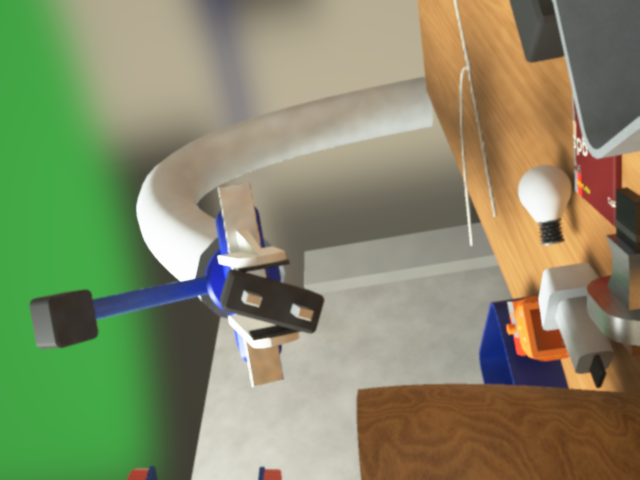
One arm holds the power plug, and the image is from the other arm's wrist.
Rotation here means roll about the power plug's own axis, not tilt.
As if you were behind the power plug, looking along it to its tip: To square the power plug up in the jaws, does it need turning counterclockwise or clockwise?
clockwise

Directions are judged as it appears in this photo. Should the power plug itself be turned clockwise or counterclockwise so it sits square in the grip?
counterclockwise

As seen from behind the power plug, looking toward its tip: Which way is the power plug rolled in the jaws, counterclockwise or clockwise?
counterclockwise
